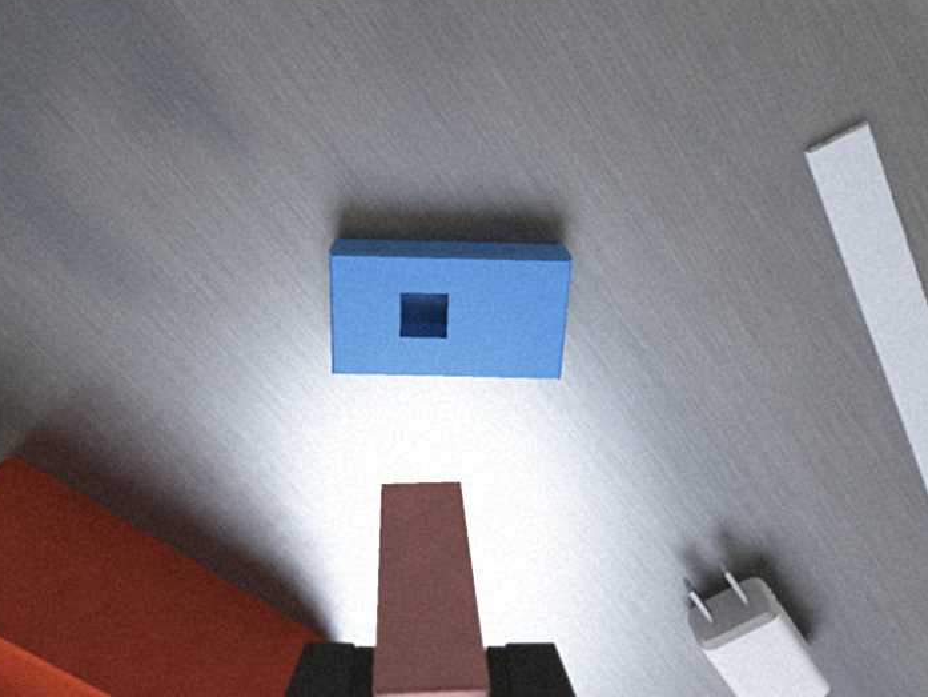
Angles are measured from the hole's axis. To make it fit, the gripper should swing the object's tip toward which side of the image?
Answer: Right
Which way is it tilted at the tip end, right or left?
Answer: left
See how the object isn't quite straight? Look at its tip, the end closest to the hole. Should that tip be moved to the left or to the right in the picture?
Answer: Right
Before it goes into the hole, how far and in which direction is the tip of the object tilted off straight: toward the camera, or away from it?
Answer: 3° toward the camera
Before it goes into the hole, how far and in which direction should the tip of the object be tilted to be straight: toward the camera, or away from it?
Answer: 3° away from the camera
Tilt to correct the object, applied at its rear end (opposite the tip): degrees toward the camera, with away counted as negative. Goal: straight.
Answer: 3°
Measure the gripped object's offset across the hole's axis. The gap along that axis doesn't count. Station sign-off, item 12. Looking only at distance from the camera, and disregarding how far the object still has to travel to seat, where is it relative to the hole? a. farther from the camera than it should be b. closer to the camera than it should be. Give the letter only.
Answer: b
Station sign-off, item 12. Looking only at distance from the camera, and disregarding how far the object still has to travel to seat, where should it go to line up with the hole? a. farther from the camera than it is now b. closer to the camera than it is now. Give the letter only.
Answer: a
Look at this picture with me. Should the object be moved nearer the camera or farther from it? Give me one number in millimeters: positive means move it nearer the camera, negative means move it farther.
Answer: -2 mm
